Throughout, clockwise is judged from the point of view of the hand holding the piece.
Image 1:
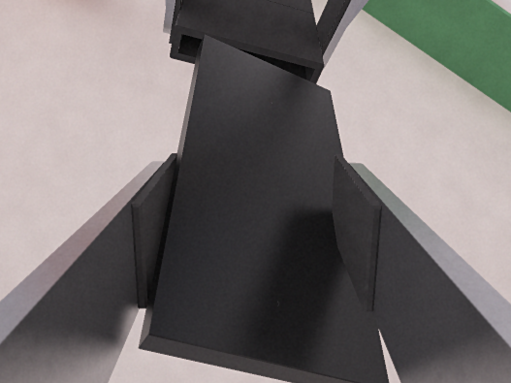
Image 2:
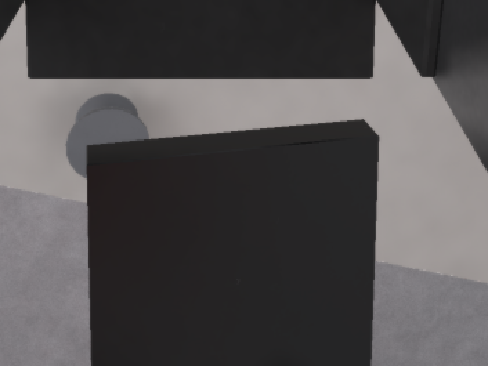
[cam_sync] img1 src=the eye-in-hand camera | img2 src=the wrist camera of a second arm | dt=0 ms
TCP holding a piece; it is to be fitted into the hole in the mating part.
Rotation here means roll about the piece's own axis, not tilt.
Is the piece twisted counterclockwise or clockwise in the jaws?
clockwise
